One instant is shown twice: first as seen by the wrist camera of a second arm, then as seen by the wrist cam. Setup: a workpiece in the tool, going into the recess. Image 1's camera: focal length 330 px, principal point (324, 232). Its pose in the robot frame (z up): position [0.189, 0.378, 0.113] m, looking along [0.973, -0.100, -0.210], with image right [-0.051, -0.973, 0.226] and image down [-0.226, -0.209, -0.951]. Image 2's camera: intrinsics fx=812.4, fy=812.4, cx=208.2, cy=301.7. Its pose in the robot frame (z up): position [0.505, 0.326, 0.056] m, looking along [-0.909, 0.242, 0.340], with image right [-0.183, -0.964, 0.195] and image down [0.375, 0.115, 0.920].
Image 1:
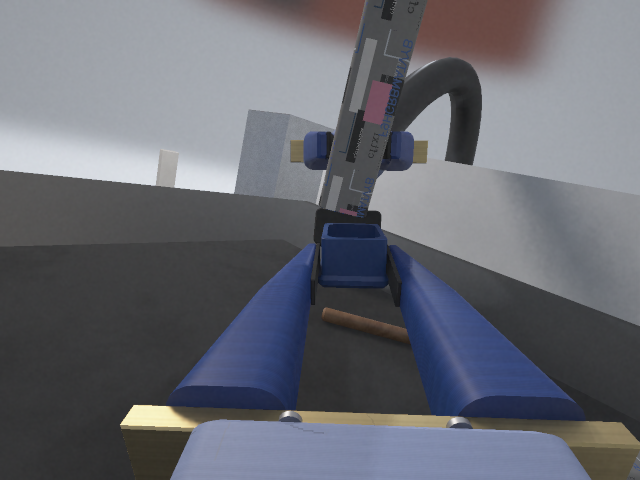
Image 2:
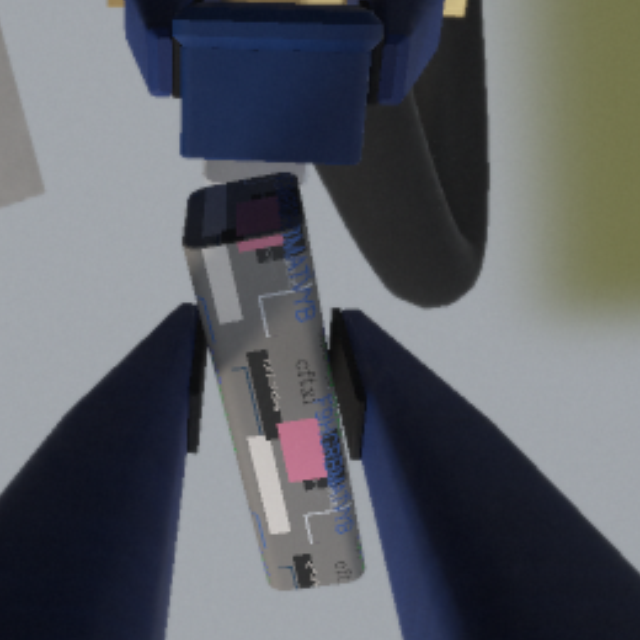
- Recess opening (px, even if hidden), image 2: (271, 141)
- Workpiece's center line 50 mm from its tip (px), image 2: (285, 411)
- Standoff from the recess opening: 13.0 mm

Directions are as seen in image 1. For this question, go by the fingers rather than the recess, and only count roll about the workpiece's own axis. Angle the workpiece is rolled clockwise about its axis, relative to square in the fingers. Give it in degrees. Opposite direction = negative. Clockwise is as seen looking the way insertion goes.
1

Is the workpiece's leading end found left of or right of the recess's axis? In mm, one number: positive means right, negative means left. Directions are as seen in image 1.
-5.1

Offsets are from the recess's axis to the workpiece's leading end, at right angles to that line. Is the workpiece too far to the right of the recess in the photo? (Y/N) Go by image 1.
N

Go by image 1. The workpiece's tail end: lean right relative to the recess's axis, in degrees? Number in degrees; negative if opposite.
13

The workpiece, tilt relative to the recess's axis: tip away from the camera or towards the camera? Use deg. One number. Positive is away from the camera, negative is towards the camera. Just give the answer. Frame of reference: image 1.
7

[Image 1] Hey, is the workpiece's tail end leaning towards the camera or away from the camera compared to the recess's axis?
Towards
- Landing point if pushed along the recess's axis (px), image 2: (244, 140)
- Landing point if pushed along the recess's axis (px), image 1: (342, 230)
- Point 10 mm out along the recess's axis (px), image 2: (269, 193)

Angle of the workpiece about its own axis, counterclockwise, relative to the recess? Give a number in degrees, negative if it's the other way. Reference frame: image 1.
-3

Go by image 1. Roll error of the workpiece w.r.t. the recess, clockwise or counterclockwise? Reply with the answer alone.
Clockwise
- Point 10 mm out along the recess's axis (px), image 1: (353, 210)
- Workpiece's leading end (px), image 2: (242, 206)
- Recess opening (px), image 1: (352, 230)
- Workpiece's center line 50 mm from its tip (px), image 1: (370, 100)
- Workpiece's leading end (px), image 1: (343, 205)

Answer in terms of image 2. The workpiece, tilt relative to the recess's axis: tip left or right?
Left

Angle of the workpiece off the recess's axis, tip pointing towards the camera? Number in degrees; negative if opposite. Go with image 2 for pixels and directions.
8

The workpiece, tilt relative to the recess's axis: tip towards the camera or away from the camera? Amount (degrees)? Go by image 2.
Towards, 8°
